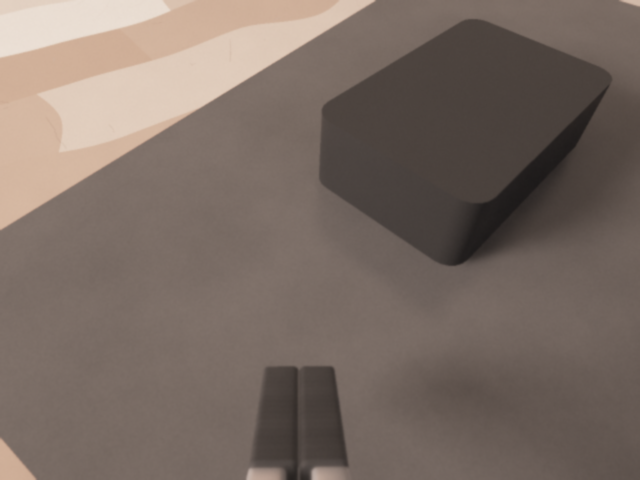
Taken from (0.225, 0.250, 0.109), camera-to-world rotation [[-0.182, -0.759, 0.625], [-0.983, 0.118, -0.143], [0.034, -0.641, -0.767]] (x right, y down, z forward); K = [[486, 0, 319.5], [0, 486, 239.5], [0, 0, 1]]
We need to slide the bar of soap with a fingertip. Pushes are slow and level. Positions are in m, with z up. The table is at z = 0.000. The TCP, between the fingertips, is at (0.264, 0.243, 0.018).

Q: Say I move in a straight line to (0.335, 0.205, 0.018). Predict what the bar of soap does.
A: It slides, and turns clockwise by about 10° (seen from above).

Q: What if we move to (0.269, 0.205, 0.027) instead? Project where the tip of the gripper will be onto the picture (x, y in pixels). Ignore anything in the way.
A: (485, 314)

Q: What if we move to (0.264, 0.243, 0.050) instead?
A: (299, 291)
